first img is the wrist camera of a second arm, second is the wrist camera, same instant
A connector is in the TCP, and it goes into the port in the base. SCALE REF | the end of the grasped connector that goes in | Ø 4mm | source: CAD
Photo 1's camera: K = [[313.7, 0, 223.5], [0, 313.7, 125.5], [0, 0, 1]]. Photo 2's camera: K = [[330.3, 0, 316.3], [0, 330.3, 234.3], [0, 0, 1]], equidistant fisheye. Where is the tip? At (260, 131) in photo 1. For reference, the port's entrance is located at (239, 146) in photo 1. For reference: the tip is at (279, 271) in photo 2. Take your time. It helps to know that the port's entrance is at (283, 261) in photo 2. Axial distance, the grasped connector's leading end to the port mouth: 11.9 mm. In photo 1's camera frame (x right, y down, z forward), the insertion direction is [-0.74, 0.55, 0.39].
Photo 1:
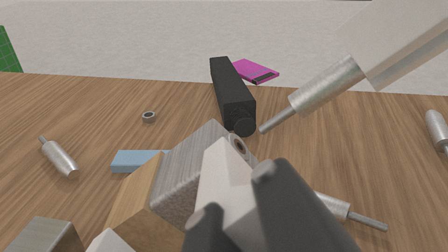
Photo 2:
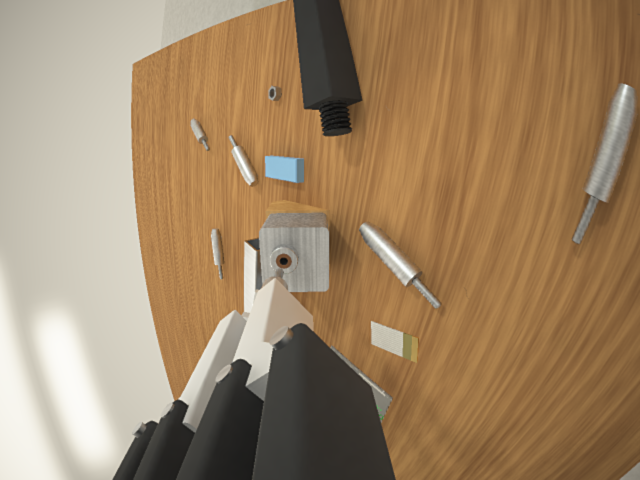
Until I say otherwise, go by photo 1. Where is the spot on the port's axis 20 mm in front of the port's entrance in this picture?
(276, 121)

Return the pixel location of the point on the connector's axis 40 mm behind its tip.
(345, 73)

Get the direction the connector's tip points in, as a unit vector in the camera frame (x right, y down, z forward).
[-0.74, 0.54, 0.39]

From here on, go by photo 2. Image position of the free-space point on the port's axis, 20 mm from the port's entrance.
(279, 277)

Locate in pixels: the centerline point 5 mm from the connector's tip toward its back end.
(278, 275)

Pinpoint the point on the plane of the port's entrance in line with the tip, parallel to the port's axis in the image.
(282, 262)

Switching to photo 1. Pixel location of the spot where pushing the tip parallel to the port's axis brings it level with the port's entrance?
(238, 146)

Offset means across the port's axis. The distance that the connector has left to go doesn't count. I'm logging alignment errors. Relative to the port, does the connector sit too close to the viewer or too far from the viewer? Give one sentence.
It sits too close to the viewer.

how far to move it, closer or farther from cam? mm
farther, 1 mm
